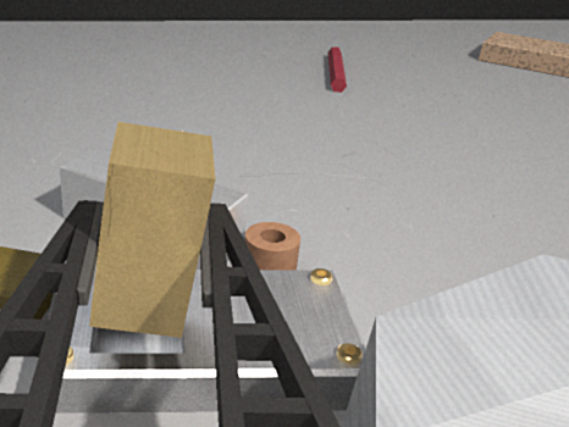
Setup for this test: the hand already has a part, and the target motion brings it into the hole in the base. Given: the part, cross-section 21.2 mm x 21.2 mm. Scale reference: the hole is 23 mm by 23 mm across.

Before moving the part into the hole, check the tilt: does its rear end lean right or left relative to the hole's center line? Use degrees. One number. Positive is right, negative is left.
8
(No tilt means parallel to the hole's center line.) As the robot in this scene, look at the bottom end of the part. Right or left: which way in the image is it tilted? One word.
left
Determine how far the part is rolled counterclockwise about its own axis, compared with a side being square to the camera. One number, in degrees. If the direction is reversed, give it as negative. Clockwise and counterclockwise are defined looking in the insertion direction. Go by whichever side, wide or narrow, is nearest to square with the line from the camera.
2
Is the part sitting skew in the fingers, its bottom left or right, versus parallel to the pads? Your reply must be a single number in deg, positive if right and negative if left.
-8
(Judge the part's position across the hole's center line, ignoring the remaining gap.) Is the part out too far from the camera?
No
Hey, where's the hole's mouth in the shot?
x=138, y=322
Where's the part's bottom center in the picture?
x=138, y=303
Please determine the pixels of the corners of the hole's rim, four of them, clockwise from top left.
x=96, y=294, x=182, y=294, x=185, y=353, x=89, y=353
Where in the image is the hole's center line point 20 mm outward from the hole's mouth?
x=137, y=257
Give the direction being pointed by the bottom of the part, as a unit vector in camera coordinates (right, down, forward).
[-0.17, 0.85, 0.50]
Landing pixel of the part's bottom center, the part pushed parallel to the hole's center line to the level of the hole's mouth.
x=138, y=333
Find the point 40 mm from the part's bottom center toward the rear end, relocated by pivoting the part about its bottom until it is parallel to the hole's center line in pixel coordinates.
x=136, y=152
